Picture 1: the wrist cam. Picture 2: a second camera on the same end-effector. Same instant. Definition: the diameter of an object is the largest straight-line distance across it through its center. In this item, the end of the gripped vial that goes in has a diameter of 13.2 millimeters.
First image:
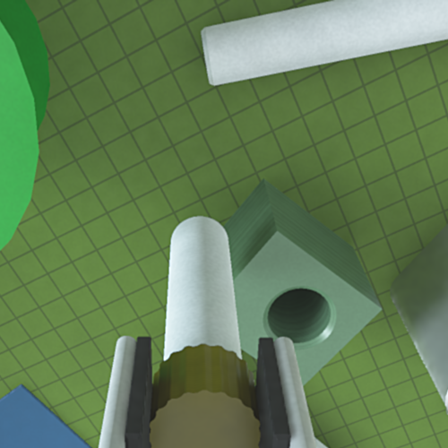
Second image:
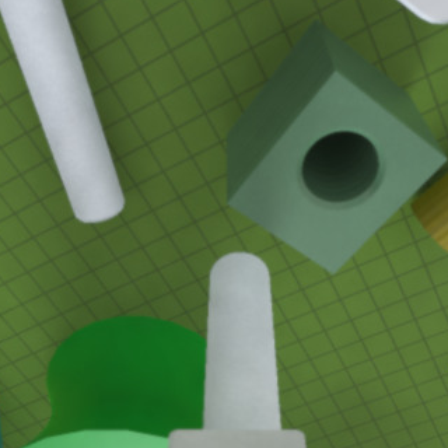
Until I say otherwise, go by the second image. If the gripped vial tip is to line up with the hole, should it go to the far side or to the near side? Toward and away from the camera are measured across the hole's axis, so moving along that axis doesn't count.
Near side
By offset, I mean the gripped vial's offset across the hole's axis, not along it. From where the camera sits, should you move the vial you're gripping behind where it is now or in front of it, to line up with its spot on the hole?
In front
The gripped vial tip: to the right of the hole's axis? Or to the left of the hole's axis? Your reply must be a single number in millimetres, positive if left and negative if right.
24
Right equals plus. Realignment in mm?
24 mm
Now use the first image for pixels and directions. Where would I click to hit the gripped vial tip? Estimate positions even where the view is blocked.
(199, 241)
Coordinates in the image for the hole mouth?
(299, 318)
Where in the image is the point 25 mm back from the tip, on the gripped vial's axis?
(200, 290)
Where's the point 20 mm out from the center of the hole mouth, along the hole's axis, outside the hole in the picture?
(311, 362)
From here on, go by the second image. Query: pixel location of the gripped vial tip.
(239, 275)
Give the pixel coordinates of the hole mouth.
(340, 170)
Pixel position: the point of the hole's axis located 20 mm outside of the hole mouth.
(355, 217)
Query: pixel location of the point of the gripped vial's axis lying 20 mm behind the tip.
(240, 329)
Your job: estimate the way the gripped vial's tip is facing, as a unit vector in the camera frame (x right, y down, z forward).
[0.04, -0.61, 0.79]
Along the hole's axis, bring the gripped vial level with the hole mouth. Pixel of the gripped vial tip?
(239, 274)
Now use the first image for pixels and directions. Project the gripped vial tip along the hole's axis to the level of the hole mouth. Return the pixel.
(199, 241)
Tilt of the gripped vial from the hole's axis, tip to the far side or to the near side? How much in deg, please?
0 deg
